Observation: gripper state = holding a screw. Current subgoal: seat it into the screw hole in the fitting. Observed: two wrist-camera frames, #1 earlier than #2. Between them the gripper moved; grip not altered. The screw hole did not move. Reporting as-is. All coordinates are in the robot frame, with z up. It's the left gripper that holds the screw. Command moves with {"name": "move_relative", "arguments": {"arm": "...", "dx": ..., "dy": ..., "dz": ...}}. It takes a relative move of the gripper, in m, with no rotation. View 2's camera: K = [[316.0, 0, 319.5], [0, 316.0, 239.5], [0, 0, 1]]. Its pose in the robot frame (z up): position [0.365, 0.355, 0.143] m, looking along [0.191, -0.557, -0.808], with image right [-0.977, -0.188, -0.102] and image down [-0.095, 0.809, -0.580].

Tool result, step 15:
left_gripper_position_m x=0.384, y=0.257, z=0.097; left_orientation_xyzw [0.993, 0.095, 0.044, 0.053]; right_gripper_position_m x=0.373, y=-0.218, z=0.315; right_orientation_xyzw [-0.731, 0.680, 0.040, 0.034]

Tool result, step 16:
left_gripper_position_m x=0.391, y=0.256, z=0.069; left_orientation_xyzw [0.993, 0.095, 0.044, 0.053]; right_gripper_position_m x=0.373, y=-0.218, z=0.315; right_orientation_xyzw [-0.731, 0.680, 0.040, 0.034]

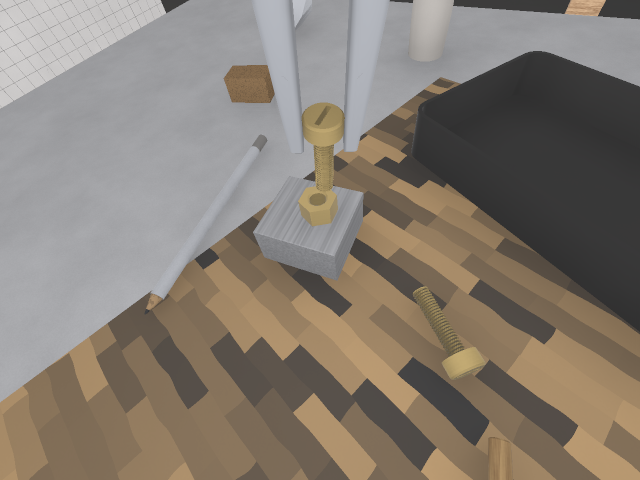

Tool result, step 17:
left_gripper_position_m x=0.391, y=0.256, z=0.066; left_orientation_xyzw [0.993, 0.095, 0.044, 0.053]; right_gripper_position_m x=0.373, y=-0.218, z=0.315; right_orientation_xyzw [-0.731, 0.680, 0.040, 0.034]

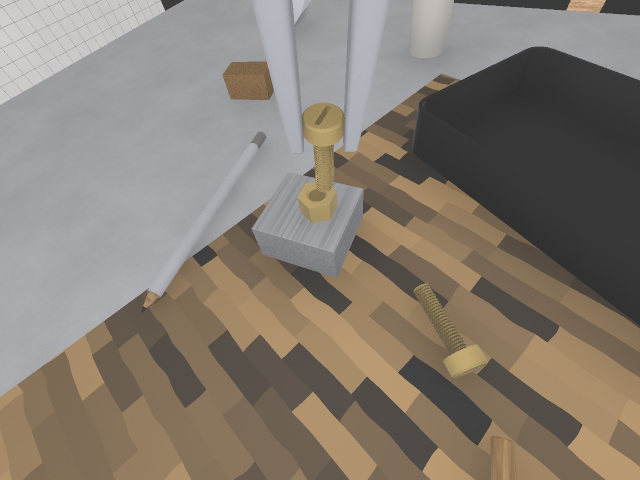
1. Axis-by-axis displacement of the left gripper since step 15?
x=0.007, y=-0.001, z=-0.031
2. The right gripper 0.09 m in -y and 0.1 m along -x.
{"name": "move_relative", "arguments": {"arm": "right", "dx": -0.100, "dy": -0.090, "dz": 0.000}}
